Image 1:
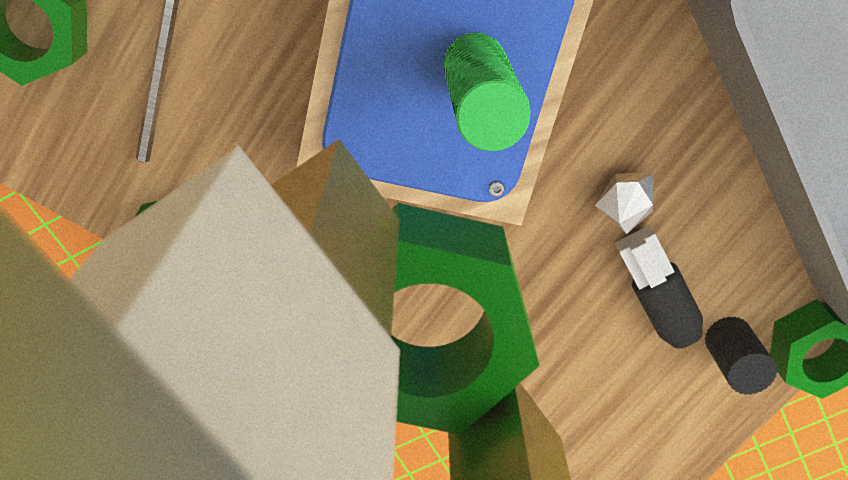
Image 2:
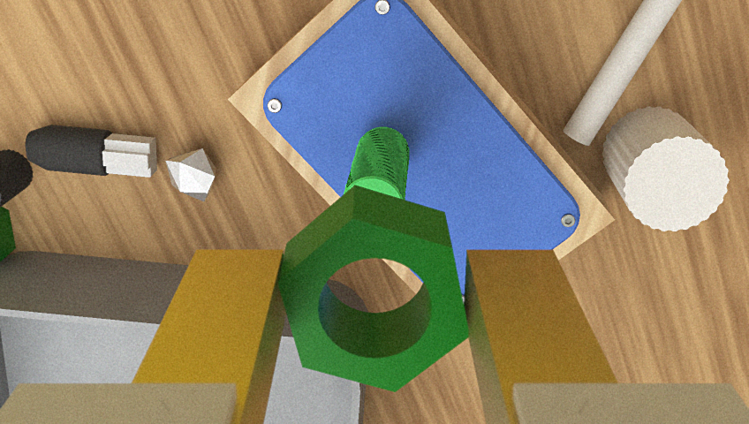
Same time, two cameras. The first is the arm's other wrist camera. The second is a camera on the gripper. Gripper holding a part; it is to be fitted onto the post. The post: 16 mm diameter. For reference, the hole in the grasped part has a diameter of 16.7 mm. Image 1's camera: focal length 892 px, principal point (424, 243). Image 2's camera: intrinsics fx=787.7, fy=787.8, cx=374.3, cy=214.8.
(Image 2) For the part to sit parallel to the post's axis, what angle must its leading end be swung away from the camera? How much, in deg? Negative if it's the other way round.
-0.8

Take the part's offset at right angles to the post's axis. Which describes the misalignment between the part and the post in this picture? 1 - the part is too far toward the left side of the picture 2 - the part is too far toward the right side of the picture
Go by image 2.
2

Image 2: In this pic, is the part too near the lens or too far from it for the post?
Too near

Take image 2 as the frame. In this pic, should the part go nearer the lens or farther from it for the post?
Farther

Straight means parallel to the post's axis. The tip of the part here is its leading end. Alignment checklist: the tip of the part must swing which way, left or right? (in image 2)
right

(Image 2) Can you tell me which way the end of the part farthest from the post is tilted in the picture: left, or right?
Right
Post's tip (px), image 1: (493, 117)
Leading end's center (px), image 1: (428, 295)
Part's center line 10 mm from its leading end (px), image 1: (429, 328)
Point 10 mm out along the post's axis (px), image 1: (499, 132)
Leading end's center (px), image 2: (374, 267)
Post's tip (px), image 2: (372, 206)
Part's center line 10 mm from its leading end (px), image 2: (374, 297)
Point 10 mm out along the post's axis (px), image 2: (369, 222)
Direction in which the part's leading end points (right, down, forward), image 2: [0.00, -0.39, 0.92]
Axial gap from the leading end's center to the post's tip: 66.0 mm
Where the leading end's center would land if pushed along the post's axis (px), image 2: (394, 143)
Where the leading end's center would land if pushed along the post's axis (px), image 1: (414, 139)

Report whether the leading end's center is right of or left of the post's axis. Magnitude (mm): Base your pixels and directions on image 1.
Left, 17.2 mm

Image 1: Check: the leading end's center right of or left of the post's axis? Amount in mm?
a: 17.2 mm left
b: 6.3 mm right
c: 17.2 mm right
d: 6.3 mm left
a

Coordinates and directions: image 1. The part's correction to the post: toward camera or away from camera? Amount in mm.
Toward camera, 1.0 mm.

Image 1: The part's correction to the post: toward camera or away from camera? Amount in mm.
Toward camera, 1.0 mm.
